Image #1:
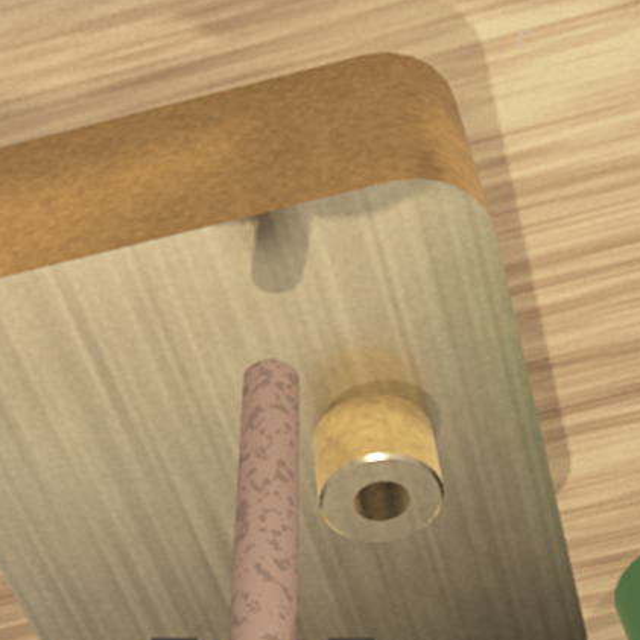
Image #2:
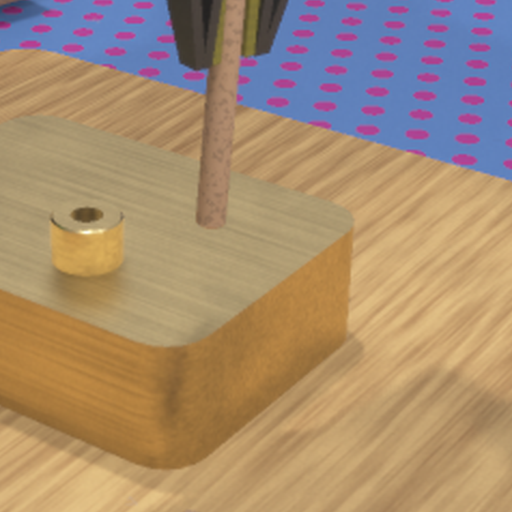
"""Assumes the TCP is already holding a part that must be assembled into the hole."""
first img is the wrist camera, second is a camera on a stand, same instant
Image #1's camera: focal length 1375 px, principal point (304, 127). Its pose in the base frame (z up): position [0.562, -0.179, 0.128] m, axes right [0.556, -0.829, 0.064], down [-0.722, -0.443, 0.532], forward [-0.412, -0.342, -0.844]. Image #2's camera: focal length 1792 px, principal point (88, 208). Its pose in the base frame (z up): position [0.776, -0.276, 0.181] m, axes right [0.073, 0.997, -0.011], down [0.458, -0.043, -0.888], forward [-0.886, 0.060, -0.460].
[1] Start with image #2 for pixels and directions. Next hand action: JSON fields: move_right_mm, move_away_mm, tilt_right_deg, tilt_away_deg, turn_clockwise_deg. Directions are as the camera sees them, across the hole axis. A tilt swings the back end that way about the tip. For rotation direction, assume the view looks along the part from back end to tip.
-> {"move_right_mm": -23.2, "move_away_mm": 9.0, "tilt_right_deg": -3, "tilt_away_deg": -2, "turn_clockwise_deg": 0}
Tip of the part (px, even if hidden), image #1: (271, 377)
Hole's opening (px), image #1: (381, 501)
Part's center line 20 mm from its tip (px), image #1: (266, 532)
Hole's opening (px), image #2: (86, 214)
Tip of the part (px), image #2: (210, 223)
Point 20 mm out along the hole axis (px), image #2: (85, 119)
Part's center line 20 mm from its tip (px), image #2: (218, 124)
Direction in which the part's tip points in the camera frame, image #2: [-0.05, 0.90, 0.43]
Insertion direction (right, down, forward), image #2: [0.01, 0.89, 0.46]
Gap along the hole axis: 3.0 mm
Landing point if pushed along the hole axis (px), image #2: (210, 237)
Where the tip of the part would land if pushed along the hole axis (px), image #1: (270, 357)
